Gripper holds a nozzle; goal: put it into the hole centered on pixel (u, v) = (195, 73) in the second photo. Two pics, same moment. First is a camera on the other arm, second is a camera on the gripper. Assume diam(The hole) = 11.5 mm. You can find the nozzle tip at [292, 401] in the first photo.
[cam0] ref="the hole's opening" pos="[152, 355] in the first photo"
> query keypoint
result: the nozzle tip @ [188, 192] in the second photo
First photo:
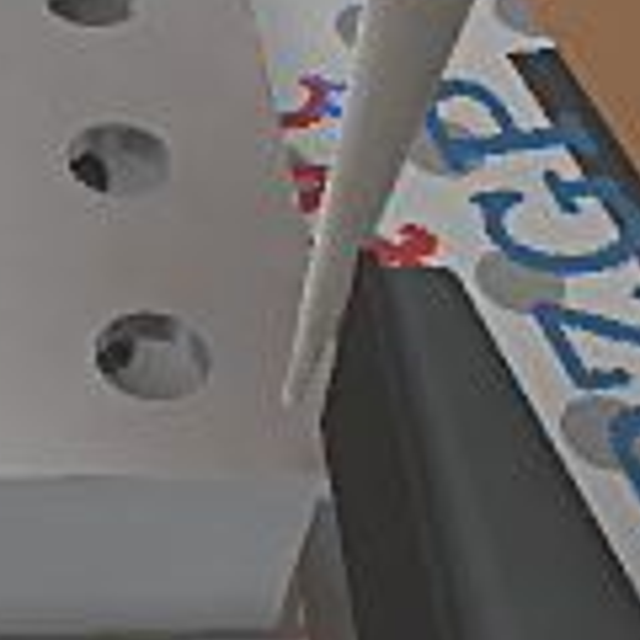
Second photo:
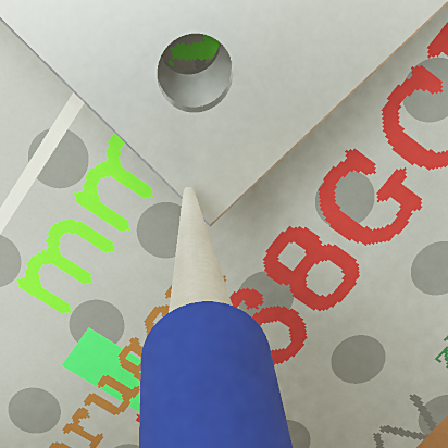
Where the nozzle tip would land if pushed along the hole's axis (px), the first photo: [277, 449]
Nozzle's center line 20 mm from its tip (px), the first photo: [337, 255]
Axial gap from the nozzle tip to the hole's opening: 7 mm
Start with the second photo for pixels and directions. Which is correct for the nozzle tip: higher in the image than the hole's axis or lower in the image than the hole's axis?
Lower
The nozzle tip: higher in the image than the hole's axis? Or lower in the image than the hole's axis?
Lower
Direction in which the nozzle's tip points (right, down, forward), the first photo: [-0.09, 0.67, 0.73]
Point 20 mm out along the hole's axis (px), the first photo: [181, 215]
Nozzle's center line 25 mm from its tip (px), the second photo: [194, 252]
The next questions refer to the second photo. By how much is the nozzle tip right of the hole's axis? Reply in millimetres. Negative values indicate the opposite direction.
-1
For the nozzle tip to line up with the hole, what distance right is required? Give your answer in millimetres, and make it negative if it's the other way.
1
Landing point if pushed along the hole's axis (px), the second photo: [187, 178]
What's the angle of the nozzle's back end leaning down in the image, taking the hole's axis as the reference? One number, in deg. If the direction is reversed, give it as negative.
1
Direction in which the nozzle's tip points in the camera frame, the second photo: [0.00, -0.51, 0.86]
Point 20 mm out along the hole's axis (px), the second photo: [200, 103]
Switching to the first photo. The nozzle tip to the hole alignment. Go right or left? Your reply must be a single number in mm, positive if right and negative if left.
-14
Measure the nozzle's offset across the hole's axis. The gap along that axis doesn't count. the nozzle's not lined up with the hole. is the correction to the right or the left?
to the left
